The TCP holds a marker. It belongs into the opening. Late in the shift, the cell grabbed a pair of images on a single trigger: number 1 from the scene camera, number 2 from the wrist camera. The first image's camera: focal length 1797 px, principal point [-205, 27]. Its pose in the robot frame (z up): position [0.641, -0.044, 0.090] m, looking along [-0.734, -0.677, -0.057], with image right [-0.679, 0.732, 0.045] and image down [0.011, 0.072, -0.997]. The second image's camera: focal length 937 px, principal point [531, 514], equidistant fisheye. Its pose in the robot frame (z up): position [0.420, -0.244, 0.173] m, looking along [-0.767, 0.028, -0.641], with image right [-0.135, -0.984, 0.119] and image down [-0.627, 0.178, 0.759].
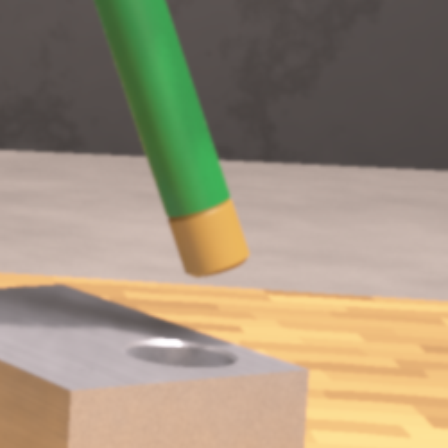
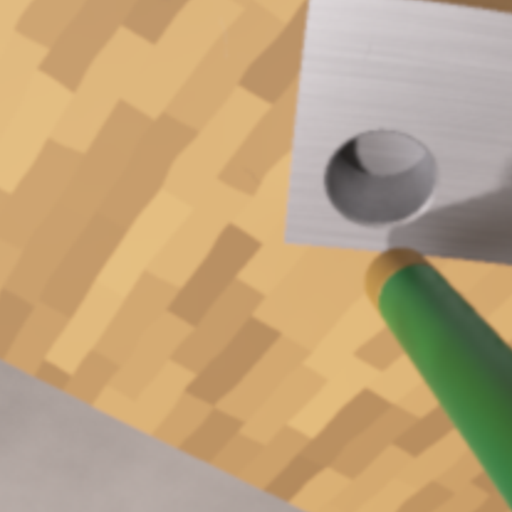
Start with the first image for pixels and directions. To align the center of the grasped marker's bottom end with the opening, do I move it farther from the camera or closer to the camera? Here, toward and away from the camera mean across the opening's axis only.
closer
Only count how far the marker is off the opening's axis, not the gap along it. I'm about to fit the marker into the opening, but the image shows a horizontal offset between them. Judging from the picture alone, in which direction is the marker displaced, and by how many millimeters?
Right, 6.6 mm.
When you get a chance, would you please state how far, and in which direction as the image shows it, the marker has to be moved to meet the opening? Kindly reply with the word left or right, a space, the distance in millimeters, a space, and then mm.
left 6.6 mm
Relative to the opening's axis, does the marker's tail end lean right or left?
left
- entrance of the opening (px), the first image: [179, 353]
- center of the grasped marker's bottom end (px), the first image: [218, 267]
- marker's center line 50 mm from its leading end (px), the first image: [139, 31]
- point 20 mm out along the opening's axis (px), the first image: [185, 252]
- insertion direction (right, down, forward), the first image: [-0.05, 1.00, 0.06]
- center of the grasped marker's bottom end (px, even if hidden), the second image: [397, 278]
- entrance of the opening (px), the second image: [381, 180]
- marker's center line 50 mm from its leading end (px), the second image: [479, 380]
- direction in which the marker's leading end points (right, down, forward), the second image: [-0.36, -0.51, 0.78]
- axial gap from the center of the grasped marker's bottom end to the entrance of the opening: 15.6 mm
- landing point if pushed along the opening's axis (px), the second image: [396, 235]
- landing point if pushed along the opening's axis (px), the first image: [214, 343]
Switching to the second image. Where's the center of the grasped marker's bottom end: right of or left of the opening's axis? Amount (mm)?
right, 3.0 mm
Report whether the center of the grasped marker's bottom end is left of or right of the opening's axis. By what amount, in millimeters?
right, 3.0 mm
